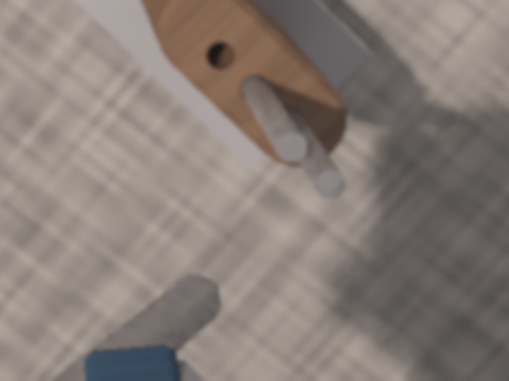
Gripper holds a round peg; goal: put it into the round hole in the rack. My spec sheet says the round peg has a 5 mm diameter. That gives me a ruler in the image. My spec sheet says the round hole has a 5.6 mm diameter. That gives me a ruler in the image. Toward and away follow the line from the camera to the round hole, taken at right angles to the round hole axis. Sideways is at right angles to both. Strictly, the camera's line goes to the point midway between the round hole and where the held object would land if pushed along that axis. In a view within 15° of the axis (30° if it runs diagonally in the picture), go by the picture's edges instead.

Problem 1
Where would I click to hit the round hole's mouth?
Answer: (220, 55)
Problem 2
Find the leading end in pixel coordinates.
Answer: (210, 288)
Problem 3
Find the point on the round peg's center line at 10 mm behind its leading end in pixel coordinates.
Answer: (169, 322)
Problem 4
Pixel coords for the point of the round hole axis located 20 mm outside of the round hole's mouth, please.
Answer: (242, 92)
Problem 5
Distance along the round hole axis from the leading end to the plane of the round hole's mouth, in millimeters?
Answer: 84 mm
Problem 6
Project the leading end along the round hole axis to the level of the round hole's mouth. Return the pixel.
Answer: (132, 50)
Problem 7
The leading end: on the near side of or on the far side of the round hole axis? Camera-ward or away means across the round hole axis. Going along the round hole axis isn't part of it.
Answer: near side
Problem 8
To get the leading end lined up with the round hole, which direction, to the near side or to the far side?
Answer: far side
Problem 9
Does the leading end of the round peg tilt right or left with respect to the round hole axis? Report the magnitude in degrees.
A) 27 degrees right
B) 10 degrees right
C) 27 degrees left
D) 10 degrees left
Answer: A
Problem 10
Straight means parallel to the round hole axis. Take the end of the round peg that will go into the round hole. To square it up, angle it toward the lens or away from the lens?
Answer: Toward the lens
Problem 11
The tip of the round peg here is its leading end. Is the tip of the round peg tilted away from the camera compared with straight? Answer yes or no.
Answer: yes
